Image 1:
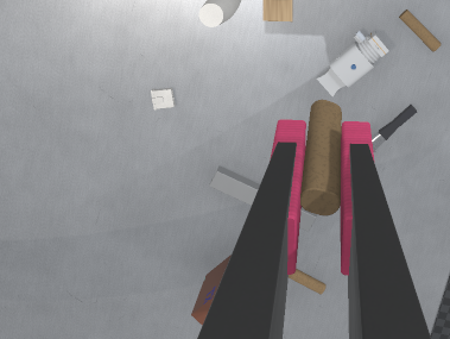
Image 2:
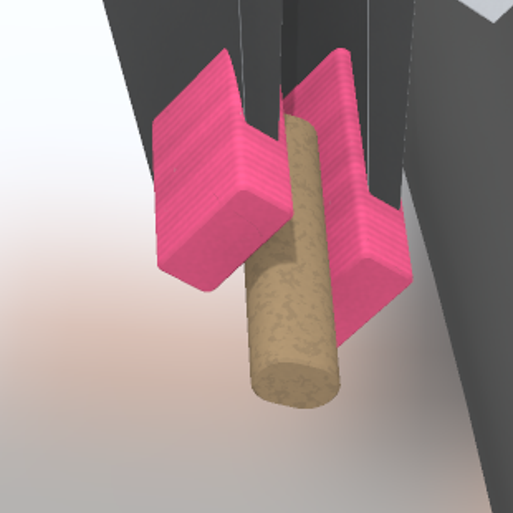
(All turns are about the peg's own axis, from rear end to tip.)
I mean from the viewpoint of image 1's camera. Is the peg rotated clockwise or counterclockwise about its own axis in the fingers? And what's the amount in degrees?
18 deg clockwise

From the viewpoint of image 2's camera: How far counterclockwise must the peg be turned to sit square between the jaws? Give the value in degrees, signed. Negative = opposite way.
-18

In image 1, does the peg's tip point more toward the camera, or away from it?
away
